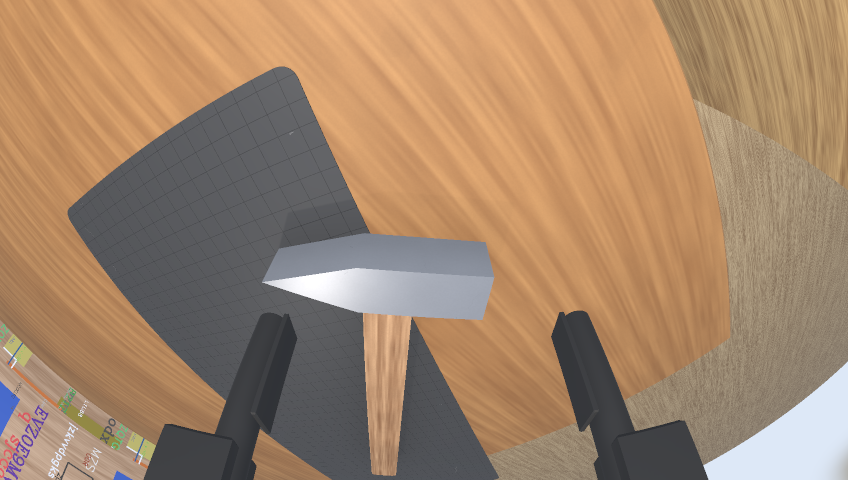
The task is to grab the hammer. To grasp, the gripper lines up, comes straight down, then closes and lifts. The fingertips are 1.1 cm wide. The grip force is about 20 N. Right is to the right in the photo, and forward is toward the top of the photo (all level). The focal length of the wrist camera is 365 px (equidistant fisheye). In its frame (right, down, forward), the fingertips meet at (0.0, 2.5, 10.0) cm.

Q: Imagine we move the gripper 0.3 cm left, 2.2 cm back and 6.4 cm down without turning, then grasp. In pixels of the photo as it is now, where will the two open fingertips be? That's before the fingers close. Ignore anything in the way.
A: (333, 255) and (498, 254)

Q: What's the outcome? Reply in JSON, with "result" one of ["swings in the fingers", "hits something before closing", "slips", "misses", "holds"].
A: {"result": "hits something before closing"}

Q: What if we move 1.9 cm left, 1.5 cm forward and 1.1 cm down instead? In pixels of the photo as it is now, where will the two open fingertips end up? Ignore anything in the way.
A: (235, 261) and (493, 261)

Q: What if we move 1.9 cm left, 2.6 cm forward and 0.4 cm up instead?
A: (202, 261) and (507, 261)

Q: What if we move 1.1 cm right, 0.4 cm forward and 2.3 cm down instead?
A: (341, 268) and (569, 266)

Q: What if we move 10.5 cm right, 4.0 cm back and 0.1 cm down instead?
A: (596, 387) and (727, 361)

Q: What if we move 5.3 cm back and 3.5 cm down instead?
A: (340, 348) and (507, 347)

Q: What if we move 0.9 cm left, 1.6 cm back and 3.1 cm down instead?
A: (302, 293) and (501, 293)

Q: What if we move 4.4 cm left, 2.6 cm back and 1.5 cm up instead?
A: (190, 395) and (404, 418)

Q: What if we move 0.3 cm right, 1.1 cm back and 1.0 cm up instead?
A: (305, 375) and (563, 371)
